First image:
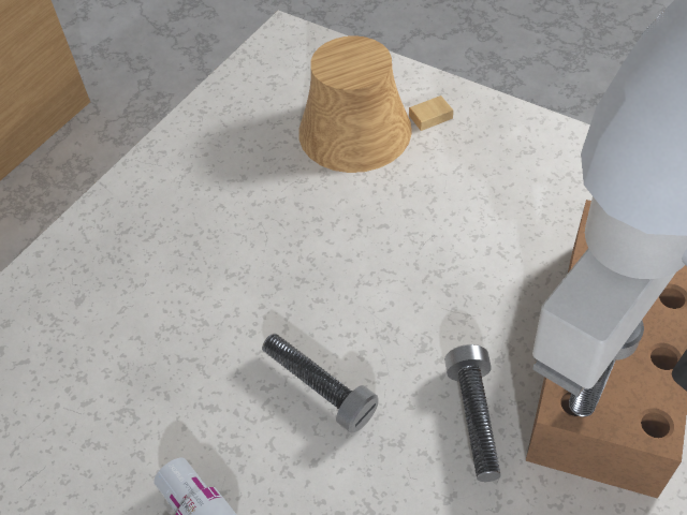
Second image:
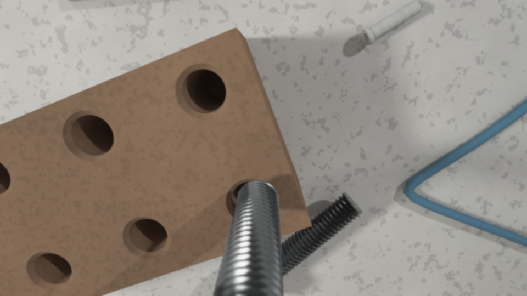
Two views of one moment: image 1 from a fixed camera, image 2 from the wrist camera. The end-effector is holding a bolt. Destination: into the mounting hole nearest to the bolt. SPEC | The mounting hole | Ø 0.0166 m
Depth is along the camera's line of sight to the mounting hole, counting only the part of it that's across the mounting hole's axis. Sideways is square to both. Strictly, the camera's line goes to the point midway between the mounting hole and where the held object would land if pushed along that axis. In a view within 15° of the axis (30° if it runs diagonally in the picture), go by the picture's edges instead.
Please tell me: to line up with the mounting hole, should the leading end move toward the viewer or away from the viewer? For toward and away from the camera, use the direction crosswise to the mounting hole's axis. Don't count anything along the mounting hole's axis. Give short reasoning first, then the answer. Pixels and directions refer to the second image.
The second image: leading end at [258, 198], mounting hole at [250, 202]
The first image: leading end at [581, 405], mounting hole at [575, 402]
Let g be the gap along the axis, d the offset away from the second image's camera, and s the offset to the right in the second image
s ≈ 2.9 mm
In the second image it looks -1.7 mm out along the axis: 0.45 g + 0.89 d - 0.02 s = -1.7
In the first image it looks 4.1 mm across the axis (right is positive): -0.95 d - 0.3 s = 4.1
Solving: g = 6.7 mm, d = -5.2 mm
So: away

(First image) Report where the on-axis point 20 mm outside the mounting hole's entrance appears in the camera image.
[580, 386]

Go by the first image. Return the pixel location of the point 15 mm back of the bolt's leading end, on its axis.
[586, 393]

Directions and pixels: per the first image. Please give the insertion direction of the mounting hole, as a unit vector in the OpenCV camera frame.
[0.05, 0.60, 0.80]

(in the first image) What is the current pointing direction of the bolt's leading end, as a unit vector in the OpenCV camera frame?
[0.03, 0.62, 0.79]

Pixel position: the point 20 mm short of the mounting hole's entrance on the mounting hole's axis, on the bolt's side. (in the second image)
[248, 228]

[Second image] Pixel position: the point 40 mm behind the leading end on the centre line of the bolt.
[251, 266]

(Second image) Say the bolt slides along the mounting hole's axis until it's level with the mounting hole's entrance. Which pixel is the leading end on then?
[258, 190]

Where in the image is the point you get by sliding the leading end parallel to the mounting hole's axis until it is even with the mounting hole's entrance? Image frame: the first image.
[579, 410]

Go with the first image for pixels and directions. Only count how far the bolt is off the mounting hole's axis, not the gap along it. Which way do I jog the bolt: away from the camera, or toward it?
away

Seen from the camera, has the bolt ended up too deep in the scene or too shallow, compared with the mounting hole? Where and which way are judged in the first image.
Too shallow
